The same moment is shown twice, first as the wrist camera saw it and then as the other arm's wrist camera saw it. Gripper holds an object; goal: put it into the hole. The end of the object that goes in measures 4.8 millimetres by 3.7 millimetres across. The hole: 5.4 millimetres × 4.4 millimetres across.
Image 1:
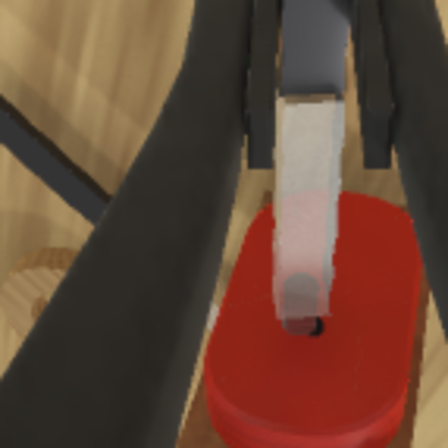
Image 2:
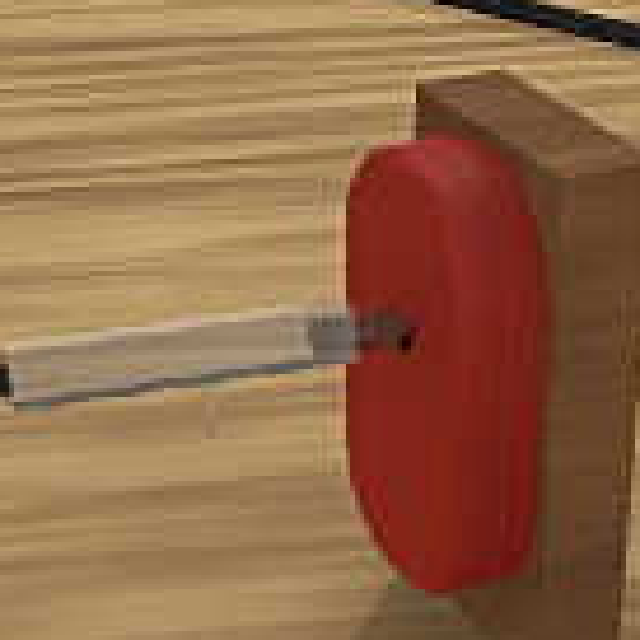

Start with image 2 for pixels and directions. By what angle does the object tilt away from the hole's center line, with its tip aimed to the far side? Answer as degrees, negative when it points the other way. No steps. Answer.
-1
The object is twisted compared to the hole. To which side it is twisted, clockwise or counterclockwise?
Counterclockwise
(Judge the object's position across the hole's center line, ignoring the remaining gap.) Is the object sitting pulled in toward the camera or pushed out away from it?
Pulled in toward the camera, 1 mm.
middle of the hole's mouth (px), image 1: [305, 326]
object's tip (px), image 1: [298, 330]
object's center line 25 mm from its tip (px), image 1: [305, 208]
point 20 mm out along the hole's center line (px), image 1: [306, 225]
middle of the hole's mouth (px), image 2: [402, 328]
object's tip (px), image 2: [403, 322]
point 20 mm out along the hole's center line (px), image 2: [229, 365]
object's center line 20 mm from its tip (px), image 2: [227, 346]
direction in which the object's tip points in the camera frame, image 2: [0.94, -0.16, 0.29]
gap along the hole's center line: 0 mm
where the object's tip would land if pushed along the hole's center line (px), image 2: [405, 321]
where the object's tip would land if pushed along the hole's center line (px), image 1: [298, 331]
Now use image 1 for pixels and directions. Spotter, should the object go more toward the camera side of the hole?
No
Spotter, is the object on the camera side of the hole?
Yes
